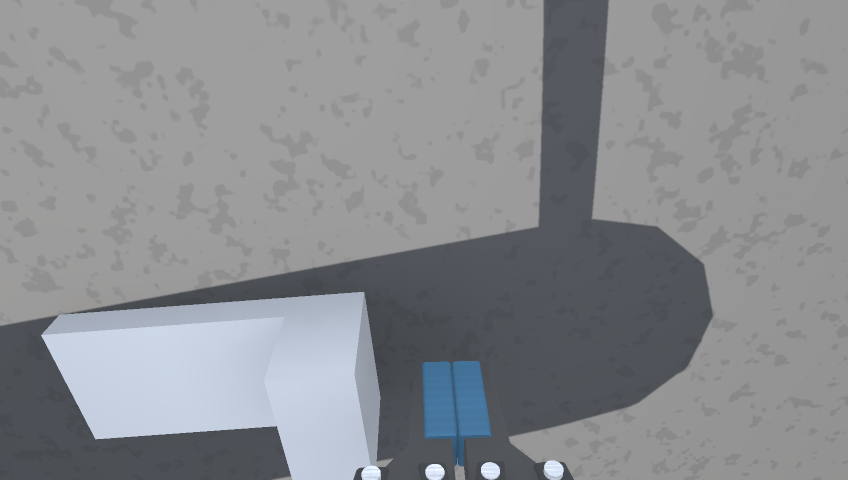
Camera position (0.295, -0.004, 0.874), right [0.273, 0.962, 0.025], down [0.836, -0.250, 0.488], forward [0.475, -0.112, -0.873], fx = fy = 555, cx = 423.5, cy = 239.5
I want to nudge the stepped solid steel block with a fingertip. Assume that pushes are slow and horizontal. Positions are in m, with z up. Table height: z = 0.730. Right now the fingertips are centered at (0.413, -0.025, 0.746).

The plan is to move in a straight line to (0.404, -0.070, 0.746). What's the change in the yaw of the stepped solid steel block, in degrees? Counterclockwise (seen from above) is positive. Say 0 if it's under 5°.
0

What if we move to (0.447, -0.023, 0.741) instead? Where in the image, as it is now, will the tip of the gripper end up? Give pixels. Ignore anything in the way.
(480, 433)

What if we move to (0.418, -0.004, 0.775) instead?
(539, 447)

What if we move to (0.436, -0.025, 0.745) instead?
(468, 423)

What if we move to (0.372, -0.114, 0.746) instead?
(119, 342)
